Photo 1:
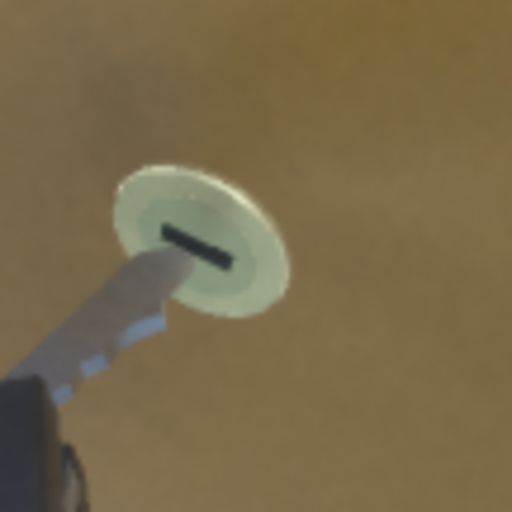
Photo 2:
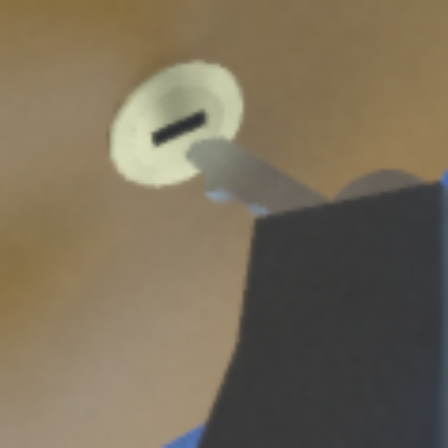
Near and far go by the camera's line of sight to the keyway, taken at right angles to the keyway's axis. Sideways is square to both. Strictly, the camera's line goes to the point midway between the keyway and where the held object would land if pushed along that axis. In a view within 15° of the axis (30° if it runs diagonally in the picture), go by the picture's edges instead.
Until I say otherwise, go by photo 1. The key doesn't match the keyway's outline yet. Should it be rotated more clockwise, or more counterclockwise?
It should be rotated more clockwise.
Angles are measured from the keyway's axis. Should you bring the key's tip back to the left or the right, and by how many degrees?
The left, 10°
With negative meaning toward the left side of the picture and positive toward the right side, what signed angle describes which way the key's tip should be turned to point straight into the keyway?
-10°
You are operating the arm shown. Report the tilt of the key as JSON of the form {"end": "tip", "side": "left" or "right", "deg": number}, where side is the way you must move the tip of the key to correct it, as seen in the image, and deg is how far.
{"end": "tip", "side": "left", "deg": 10}
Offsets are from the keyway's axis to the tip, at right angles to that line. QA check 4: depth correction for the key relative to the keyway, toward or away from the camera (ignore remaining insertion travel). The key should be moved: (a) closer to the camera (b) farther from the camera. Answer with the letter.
b
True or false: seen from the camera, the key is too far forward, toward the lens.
True
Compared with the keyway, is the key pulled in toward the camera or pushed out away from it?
Pulled in
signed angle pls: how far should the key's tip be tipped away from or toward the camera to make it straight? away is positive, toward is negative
+10°
